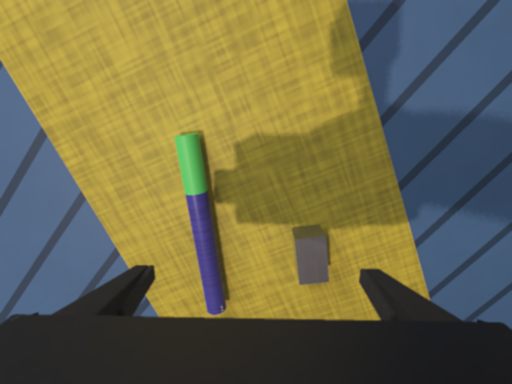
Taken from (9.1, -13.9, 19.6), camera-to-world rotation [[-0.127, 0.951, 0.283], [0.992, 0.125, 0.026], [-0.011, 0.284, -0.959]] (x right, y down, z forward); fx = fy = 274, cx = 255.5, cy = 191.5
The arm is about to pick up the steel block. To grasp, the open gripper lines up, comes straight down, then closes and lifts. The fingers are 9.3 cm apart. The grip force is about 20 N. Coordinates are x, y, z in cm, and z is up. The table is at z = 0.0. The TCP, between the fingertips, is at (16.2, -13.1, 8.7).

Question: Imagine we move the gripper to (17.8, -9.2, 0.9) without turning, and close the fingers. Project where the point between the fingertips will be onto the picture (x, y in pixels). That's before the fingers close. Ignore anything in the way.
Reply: (306, 238)

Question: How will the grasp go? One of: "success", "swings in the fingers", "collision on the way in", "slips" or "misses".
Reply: success

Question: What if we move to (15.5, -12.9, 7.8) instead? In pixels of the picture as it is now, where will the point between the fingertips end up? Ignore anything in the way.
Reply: (263, 251)

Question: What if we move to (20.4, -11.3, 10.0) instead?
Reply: (283, 374)

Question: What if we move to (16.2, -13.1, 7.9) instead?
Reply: (257, 264)

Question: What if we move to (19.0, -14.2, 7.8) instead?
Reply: (228, 309)

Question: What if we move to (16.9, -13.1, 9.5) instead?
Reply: (254, 299)

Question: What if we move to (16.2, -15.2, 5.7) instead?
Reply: (218, 238)

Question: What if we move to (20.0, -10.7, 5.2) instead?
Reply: (287, 299)

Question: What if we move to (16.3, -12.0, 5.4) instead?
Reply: (275, 245)
